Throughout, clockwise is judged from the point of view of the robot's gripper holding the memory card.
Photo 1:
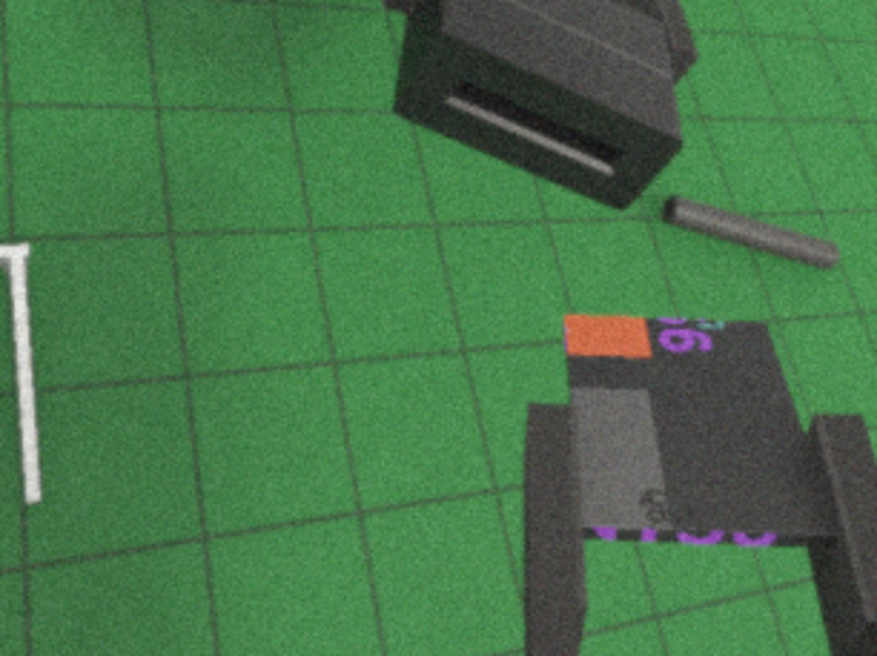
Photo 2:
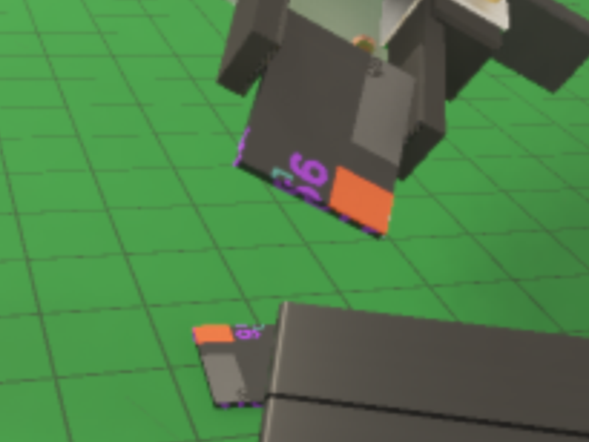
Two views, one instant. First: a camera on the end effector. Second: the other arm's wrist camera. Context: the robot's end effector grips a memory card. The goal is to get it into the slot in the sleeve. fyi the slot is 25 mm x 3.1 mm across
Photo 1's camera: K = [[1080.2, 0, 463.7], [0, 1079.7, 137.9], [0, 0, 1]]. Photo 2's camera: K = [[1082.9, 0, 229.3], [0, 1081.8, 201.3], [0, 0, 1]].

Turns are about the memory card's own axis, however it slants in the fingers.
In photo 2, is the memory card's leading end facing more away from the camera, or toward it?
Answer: toward
